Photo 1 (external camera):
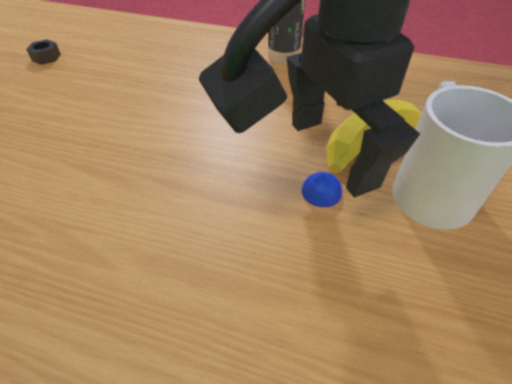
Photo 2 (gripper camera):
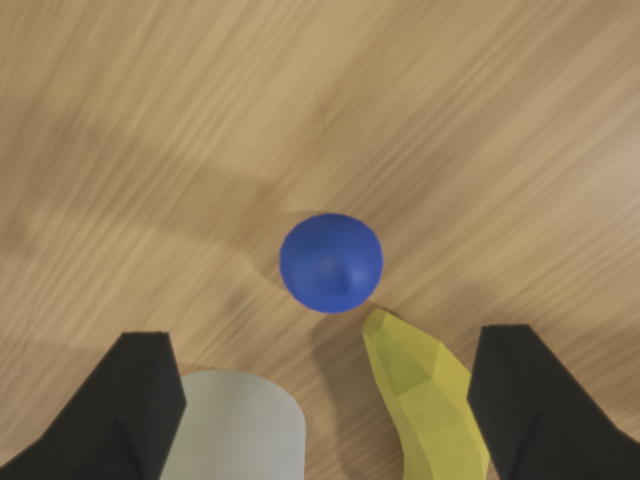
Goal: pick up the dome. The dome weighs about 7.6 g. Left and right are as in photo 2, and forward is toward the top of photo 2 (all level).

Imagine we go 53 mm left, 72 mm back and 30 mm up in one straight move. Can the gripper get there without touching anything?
No.
